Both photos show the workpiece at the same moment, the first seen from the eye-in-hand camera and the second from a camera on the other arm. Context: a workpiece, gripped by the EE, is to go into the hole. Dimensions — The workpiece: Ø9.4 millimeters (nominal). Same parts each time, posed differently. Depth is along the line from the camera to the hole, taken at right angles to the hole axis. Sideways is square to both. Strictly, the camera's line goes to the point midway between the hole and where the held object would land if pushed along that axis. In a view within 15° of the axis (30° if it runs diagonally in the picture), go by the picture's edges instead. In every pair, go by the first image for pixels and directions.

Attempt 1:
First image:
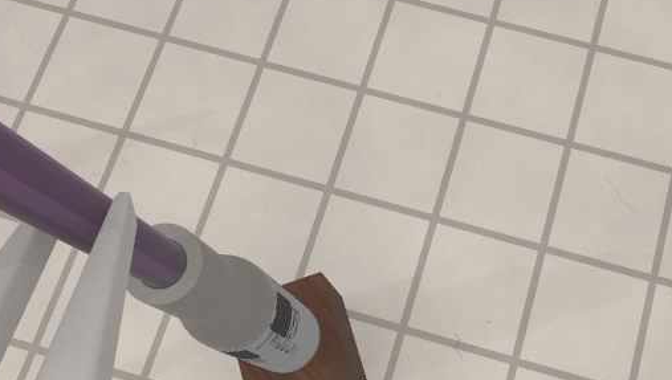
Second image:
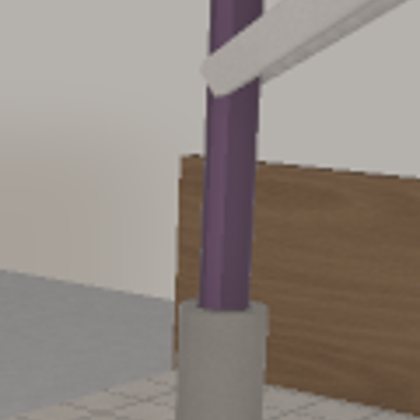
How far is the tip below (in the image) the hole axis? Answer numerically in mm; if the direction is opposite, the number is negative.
0

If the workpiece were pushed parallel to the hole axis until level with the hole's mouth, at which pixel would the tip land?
x=161, y=263

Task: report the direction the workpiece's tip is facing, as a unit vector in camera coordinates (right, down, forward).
[0.00, 0.36, 0.93]

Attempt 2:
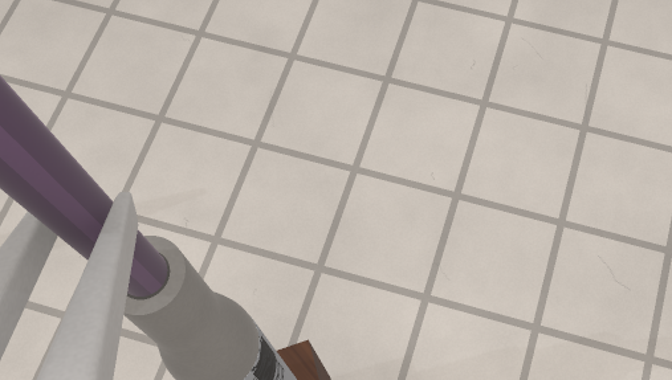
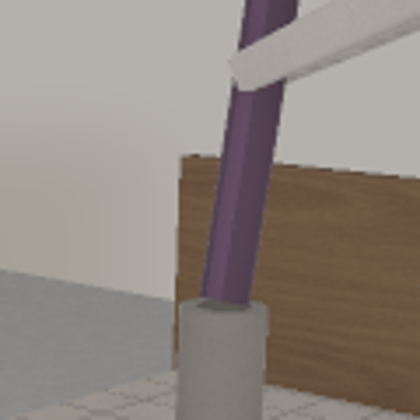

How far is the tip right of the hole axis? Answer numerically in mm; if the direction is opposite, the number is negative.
0

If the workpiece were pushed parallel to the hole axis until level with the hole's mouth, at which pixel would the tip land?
x=144, y=274

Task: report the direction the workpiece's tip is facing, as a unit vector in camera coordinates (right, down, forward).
[-0.08, 0.40, 0.91]

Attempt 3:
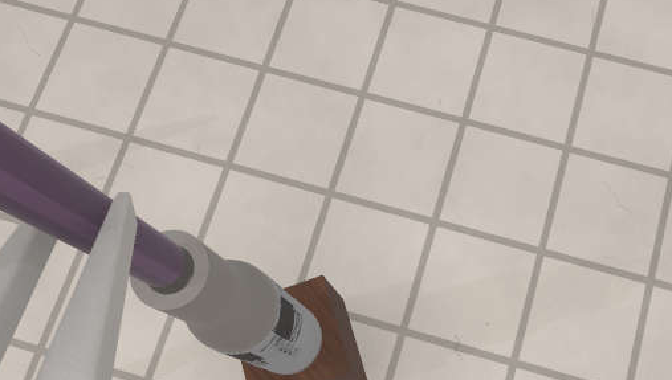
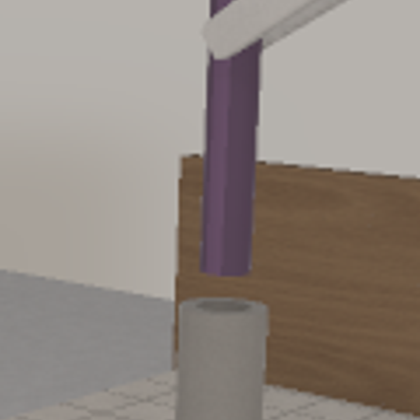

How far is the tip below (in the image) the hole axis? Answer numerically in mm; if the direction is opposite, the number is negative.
0

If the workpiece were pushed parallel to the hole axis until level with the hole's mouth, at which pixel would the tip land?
x=170, y=268

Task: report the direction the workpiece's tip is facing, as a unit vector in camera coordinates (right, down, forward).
[0.00, 0.36, 0.93]
